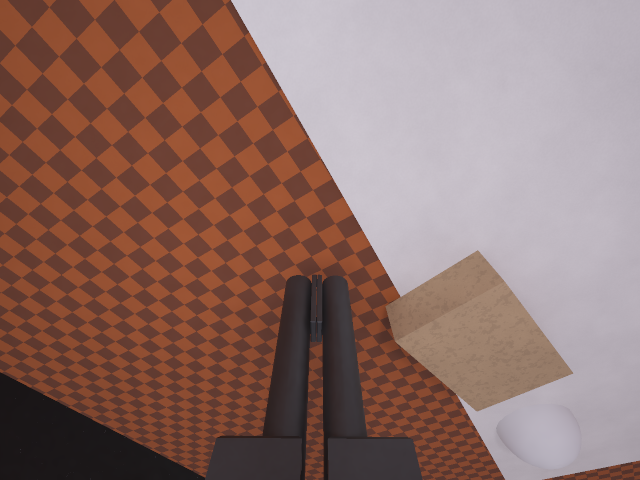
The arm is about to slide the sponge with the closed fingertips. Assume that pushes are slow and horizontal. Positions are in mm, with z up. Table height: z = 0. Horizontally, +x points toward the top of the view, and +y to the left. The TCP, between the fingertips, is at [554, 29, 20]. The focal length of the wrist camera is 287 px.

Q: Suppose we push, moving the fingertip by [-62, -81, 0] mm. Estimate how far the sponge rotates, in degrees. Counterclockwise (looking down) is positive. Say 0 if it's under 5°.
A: 21

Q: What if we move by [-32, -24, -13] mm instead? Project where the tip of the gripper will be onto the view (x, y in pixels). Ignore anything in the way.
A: [357, 310]

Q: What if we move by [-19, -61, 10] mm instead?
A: [434, 324]

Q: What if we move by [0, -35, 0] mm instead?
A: [384, 283]

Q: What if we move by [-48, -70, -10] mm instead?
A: [429, 332]
